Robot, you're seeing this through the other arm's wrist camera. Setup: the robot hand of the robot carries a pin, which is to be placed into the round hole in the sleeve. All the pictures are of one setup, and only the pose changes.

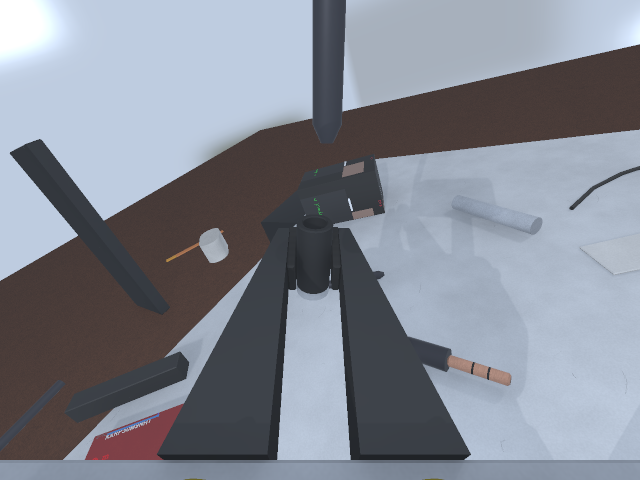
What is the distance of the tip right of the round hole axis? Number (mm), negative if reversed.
+2.3
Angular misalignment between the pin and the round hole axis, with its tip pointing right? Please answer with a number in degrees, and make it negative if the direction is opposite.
+2
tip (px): (326, 142)

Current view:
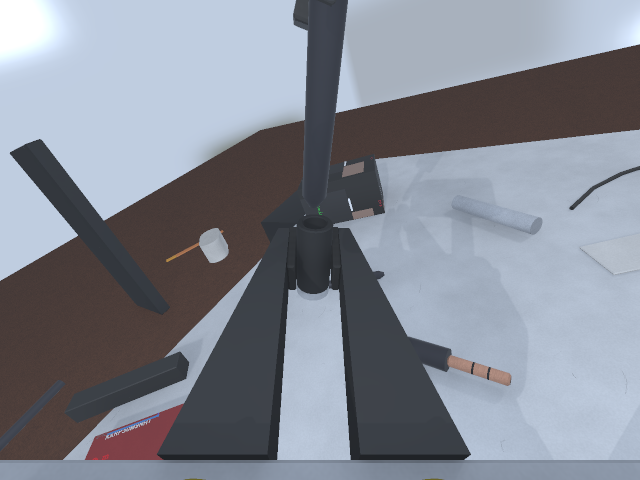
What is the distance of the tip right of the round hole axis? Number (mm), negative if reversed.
-0.6
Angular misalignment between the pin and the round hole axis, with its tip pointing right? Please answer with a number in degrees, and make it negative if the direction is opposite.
-2
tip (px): (313, 204)

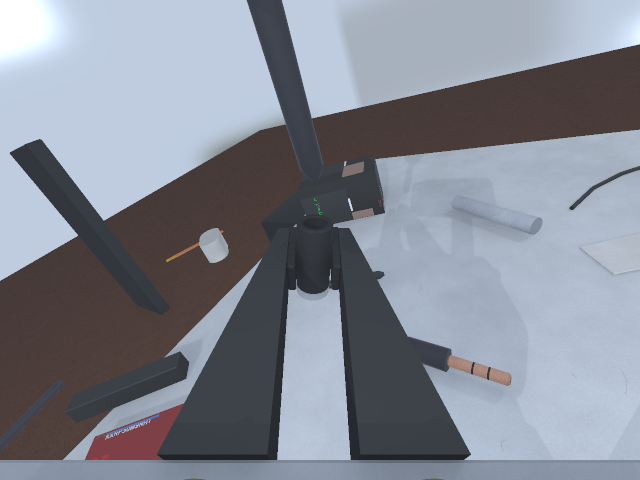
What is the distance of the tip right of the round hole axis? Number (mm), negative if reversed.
-0.4
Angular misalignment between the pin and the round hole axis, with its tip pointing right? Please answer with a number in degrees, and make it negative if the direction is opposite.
+15
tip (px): (315, 178)

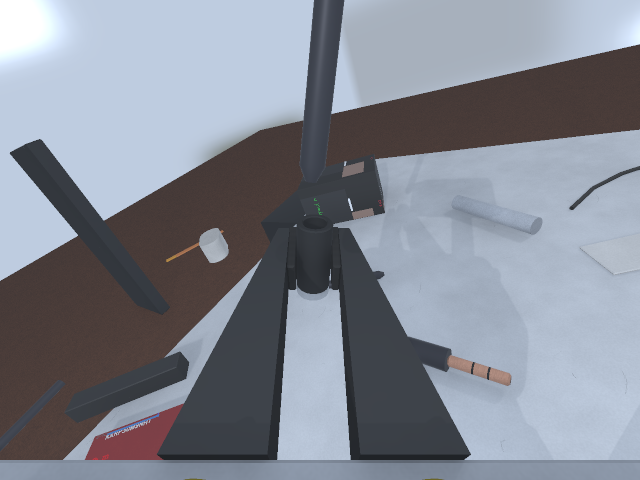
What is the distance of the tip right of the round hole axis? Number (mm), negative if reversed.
-1.5
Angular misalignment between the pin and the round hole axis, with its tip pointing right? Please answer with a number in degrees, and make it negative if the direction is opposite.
-4
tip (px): (310, 181)
